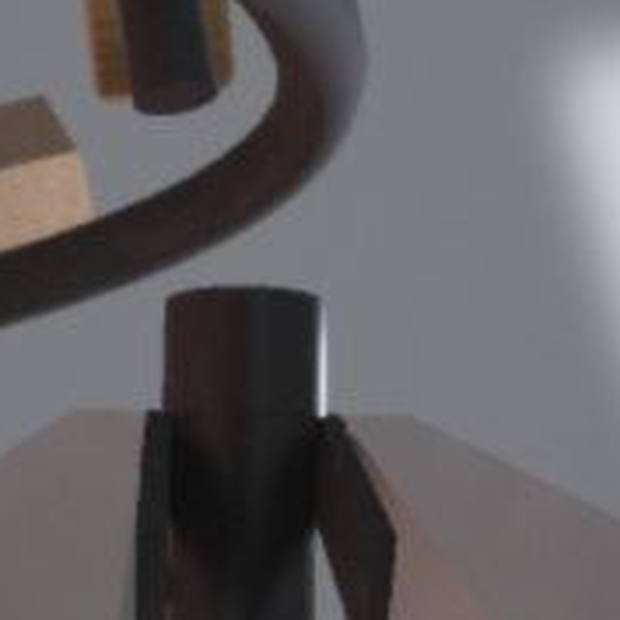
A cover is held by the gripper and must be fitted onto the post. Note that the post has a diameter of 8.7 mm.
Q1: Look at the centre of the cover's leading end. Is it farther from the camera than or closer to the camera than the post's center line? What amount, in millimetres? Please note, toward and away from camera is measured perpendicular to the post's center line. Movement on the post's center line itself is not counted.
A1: 2.3 mm closer
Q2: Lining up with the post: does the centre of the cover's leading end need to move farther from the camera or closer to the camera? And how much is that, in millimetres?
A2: 2.3 mm farther
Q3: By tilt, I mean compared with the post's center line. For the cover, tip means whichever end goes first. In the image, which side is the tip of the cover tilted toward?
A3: Right
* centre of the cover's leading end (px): [245, 301]
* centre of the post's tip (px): [176, 99]
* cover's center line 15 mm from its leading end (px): [243, 463]
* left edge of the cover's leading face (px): [165, 300]
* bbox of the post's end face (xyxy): [133, 81, 218, 116]
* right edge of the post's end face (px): [218, 91]
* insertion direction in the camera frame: [-0.18, -0.96, 0.22]
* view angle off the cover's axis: 79°
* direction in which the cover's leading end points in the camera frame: [0.01, -0.97, 0.24]
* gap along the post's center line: 21.8 mm
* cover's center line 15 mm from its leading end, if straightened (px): [274, 461]
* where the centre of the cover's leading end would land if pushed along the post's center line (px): [206, 85]
